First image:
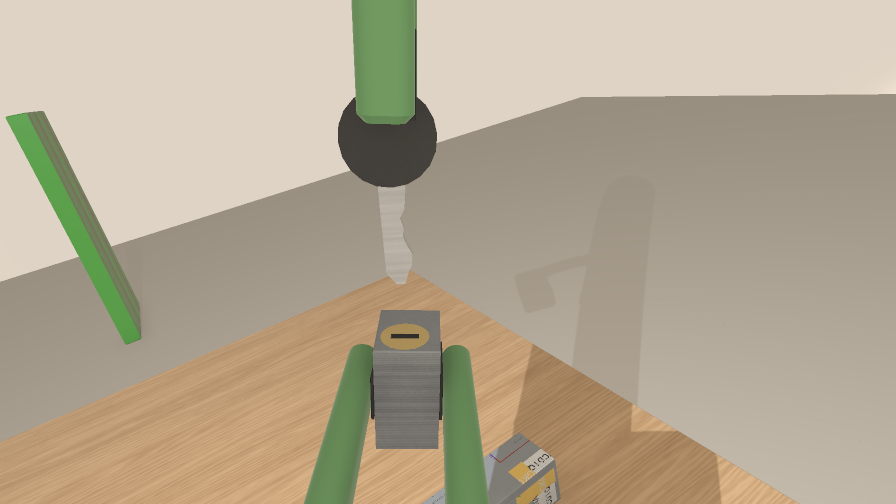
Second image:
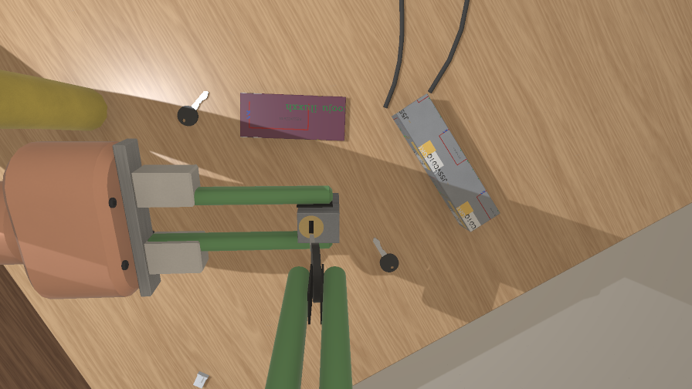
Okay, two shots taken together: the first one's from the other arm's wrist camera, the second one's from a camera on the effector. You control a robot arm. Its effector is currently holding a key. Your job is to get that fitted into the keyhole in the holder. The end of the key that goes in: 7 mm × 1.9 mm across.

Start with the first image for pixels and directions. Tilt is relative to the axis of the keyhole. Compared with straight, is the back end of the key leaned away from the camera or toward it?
Away from the camera
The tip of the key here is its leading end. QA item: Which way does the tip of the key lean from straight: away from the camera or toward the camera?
The tip leans 6° toward the camera.
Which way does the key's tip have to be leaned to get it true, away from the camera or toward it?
Away
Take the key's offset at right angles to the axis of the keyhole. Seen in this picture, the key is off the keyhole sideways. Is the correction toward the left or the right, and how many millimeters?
Toward the right, 0.8 mm
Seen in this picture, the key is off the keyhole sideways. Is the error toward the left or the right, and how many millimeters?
Toward the left, 0.8 mm
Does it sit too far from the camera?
Yes.
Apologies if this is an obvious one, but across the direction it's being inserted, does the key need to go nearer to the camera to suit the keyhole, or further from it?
nearer
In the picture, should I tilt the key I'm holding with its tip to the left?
Yes
